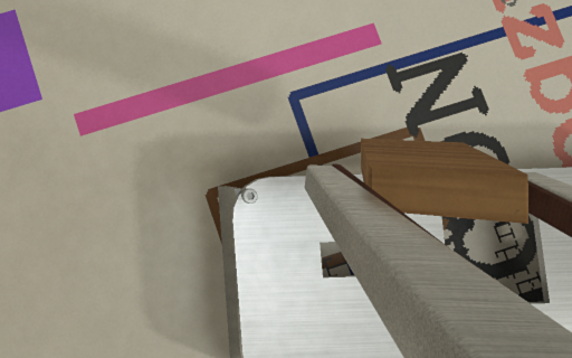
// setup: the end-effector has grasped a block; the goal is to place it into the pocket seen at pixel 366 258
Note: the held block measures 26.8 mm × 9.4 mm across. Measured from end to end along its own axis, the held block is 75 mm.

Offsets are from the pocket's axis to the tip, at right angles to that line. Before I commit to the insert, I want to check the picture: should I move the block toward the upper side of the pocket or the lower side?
Move it toward the lower side in the picture.

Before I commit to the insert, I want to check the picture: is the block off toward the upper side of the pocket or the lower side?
It's off toward the upper side in the picture.

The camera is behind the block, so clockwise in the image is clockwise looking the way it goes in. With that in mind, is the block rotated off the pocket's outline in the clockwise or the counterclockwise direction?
It's rotated off in the clockwise direction.

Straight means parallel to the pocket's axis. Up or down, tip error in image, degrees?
Up 9°

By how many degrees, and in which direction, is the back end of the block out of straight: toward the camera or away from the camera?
26°, toward the camera

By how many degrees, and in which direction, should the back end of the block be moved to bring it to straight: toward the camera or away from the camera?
26°, away from the camera

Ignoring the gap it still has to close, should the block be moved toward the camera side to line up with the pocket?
Yes

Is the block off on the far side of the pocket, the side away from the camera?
Yes
